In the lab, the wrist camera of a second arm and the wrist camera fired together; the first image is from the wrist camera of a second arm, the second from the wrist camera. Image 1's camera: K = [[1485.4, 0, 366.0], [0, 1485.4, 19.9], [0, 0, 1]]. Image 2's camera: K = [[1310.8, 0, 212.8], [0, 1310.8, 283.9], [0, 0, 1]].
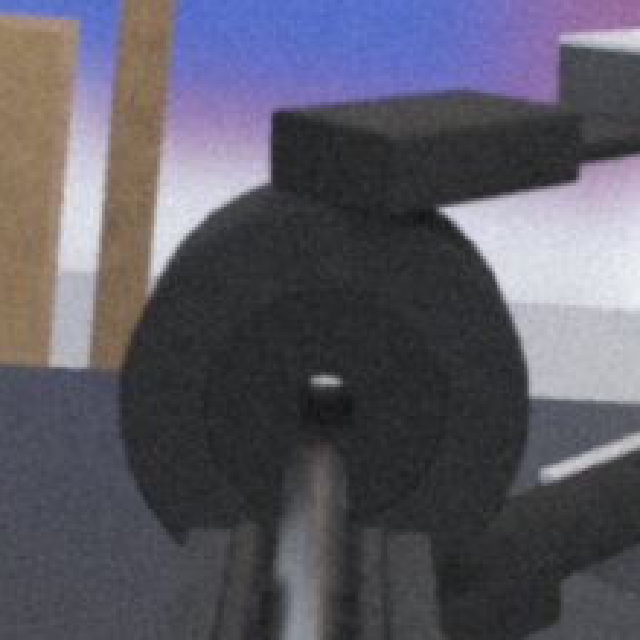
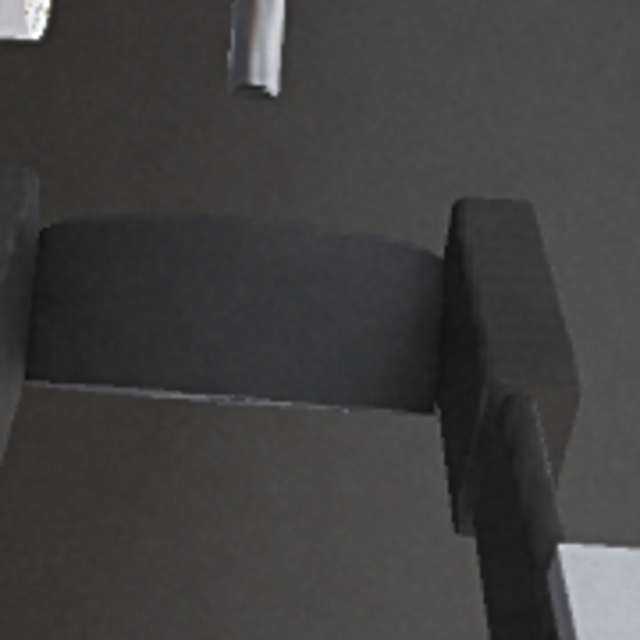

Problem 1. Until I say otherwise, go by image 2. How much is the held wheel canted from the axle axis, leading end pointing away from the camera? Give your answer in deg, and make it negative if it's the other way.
0
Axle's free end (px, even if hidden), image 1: [316, 471]
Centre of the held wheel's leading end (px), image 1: [324, 407]
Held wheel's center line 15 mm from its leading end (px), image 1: [326, 369]
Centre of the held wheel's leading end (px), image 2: [241, 247]
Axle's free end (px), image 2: [252, 95]
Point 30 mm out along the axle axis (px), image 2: [236, 320]
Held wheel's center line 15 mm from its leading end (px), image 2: [232, 362]
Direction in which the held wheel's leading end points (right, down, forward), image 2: [0.08, -0.99, 0.11]
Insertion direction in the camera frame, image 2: [0.07, -0.99, 0.11]
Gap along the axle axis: 0.0204 m
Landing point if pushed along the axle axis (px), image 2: [252, 94]
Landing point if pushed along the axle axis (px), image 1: [320, 471]
